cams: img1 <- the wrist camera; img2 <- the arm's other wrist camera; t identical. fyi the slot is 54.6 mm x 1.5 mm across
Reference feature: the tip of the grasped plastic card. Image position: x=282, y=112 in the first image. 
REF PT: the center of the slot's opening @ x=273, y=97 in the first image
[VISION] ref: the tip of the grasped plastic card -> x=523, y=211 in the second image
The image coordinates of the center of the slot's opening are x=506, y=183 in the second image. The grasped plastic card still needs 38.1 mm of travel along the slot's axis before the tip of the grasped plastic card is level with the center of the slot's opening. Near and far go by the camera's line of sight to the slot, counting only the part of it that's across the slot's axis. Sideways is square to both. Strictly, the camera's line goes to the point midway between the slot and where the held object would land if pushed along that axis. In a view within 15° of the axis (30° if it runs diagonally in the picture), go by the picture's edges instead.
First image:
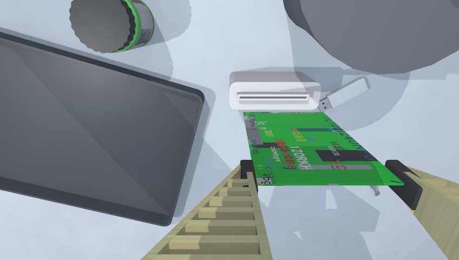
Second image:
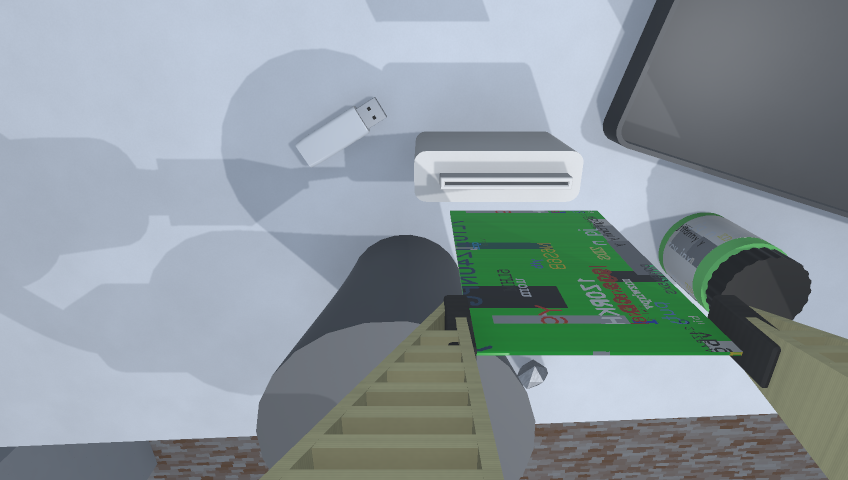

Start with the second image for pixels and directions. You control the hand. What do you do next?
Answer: It's lined up and straight, so push it straight in.
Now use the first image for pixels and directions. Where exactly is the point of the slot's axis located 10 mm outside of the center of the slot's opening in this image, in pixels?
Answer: x=275, y=101
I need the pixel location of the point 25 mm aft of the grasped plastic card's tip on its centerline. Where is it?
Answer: x=291, y=125
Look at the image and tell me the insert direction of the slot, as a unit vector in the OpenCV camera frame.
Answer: [0.00, -0.39, 0.92]
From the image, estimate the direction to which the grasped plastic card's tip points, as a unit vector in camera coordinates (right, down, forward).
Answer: [0.00, -0.39, 0.92]
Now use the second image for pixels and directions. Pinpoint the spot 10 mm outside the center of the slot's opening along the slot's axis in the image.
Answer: x=510, y=190
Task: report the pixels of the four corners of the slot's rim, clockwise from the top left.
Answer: x=446, y=182, x=566, y=182, x=566, y=185, x=446, y=185
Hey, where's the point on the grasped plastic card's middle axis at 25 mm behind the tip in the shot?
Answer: x=538, y=237
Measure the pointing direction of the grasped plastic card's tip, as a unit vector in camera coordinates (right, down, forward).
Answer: [0.00, -0.40, 0.92]
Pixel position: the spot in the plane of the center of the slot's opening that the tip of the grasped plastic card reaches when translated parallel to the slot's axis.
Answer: x=506, y=183
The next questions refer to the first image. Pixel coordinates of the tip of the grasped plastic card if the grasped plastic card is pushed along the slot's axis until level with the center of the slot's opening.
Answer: x=273, y=97
